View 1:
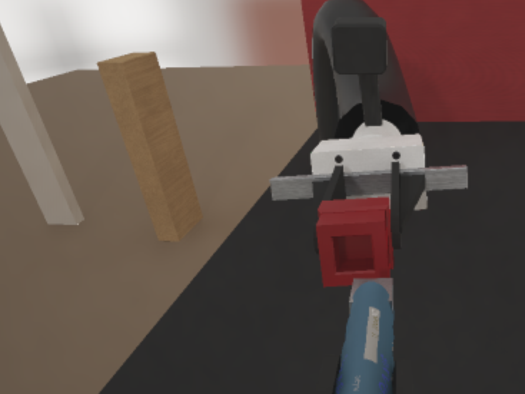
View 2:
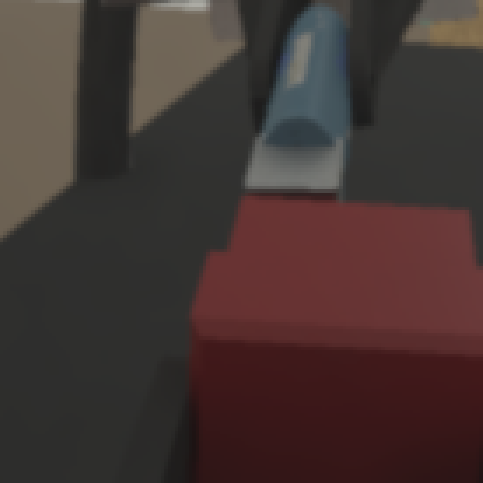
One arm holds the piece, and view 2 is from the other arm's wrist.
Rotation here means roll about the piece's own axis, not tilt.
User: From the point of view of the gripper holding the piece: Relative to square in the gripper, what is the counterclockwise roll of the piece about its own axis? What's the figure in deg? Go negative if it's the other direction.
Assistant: 7
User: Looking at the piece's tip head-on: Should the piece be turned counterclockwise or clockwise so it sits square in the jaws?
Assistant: Counterclockwise
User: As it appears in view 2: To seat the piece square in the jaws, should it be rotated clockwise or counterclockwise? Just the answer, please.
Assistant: Counterclockwise
